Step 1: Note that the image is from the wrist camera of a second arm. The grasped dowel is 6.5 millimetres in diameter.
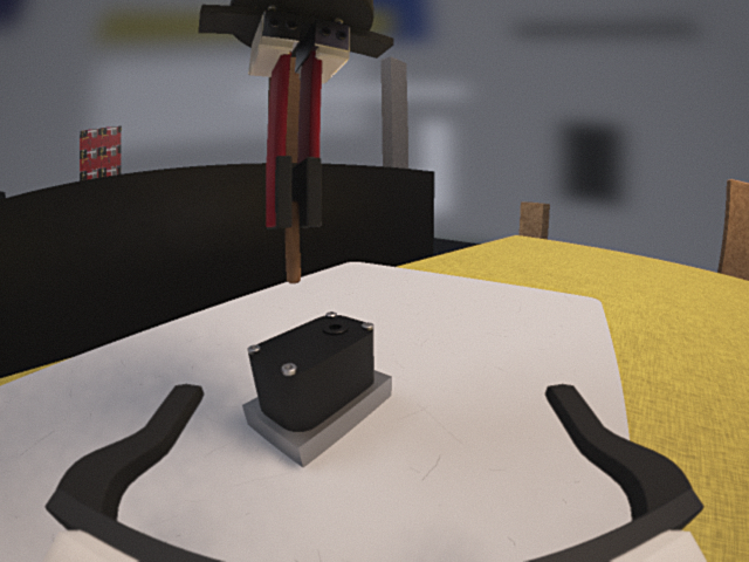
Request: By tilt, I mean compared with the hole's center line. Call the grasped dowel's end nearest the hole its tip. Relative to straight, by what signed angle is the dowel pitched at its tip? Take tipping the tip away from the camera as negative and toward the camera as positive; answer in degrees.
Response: +8°
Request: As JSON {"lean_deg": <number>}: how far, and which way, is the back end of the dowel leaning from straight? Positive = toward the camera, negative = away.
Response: {"lean_deg": -8}
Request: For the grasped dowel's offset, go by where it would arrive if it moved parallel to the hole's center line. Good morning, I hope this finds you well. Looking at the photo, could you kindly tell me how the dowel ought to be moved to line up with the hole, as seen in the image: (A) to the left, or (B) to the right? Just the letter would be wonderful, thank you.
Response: B
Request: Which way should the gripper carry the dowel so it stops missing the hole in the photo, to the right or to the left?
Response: It should carry it to the right.
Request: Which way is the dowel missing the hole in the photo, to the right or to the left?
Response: It's missing it to the left.
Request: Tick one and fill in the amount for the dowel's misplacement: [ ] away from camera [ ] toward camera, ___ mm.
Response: Toward camera, 13.7 mm
